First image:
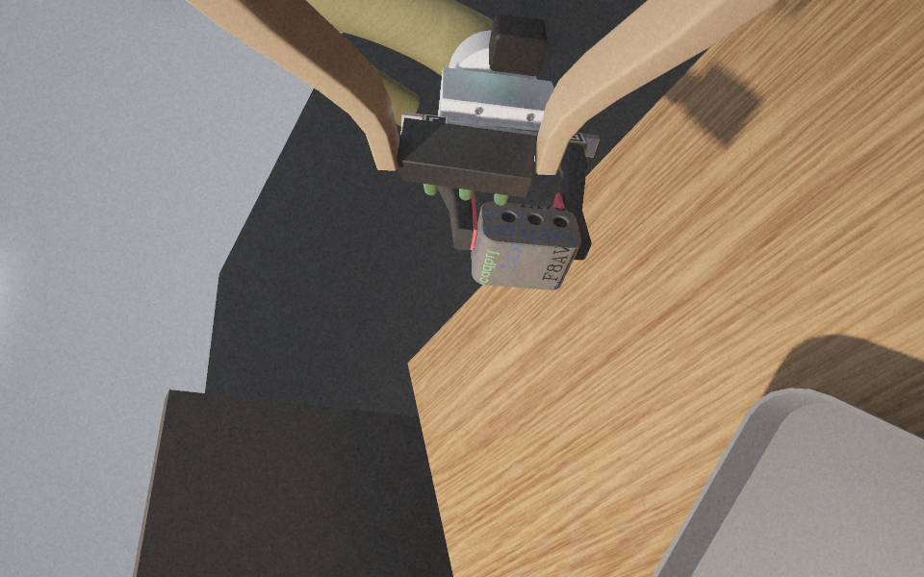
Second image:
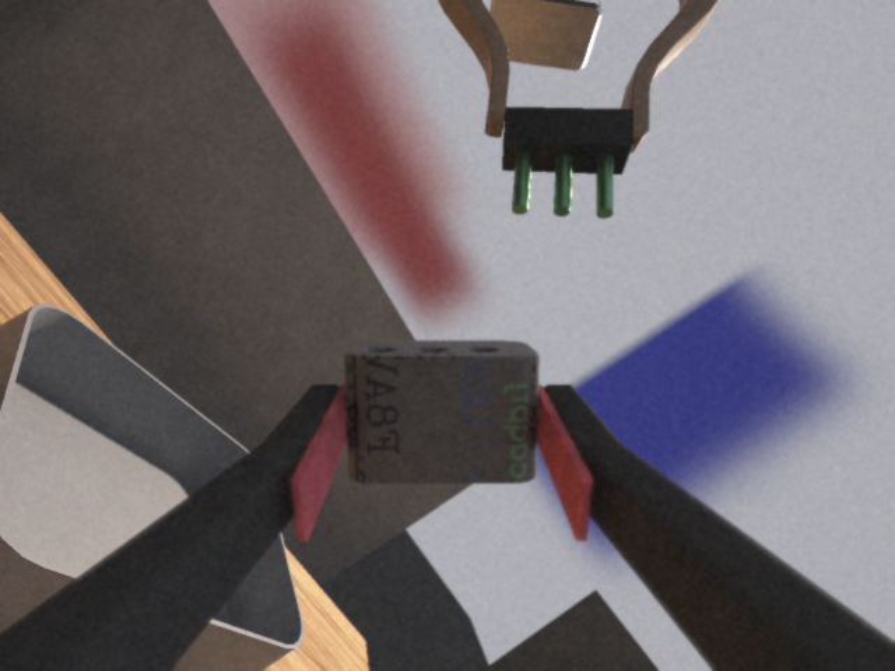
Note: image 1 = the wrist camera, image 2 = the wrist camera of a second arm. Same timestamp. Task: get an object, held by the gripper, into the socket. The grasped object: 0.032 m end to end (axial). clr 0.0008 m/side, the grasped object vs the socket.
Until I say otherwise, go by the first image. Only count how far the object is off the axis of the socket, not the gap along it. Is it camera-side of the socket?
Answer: Yes.
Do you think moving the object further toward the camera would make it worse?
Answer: Yes
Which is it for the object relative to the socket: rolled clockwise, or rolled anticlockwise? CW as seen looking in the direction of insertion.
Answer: clockwise
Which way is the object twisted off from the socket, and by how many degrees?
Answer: Clockwise, 7°
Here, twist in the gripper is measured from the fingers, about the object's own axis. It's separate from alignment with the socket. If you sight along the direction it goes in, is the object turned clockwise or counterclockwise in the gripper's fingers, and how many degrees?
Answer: Clockwise, 7 degrees
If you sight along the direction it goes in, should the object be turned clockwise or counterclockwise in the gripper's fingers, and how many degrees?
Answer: Counterclockwise, 7 degrees
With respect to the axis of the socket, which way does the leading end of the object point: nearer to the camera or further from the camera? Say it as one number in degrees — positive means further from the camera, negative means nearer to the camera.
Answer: +29
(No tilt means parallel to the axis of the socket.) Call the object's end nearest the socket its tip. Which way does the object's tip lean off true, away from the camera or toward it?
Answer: Away
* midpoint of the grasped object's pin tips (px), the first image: (465, 193)
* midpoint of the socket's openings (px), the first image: (534, 219)
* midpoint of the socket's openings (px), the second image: (432, 349)
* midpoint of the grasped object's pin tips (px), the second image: (561, 211)
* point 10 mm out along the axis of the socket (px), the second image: (432, 307)
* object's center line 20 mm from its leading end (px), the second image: (564, 156)
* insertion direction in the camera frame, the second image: [0.00, 0.99, 0.15]
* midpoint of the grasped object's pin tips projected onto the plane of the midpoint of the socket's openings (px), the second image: (557, 334)
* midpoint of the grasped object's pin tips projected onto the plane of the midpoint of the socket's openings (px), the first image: (453, 262)
